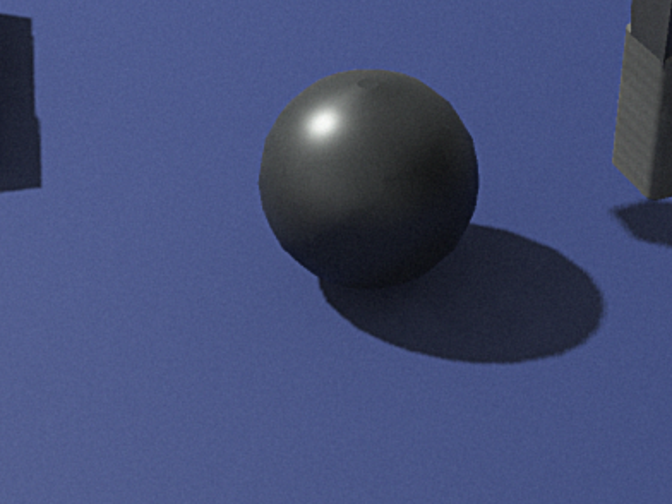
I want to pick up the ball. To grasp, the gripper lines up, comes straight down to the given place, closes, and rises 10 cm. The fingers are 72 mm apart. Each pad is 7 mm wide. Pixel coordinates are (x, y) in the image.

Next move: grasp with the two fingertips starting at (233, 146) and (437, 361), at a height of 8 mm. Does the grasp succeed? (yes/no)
yes
